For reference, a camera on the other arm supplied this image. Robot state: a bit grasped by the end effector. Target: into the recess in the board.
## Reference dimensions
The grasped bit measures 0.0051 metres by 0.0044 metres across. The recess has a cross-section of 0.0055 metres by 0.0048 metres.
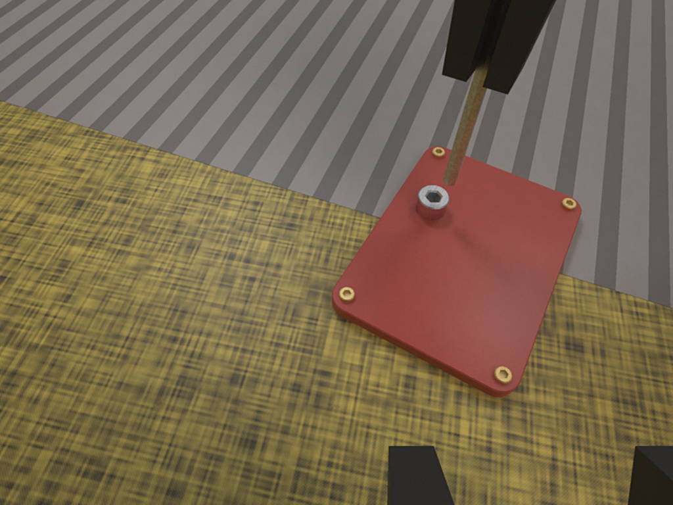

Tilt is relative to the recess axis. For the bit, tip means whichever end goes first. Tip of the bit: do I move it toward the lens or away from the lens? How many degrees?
Away from the lens, 5.9°
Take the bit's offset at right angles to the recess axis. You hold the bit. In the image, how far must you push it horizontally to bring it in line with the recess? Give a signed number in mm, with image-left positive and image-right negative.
+3.8 mm
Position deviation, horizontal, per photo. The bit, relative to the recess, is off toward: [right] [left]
Right
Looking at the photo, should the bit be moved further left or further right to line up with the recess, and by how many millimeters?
Further left, 3.8 mm
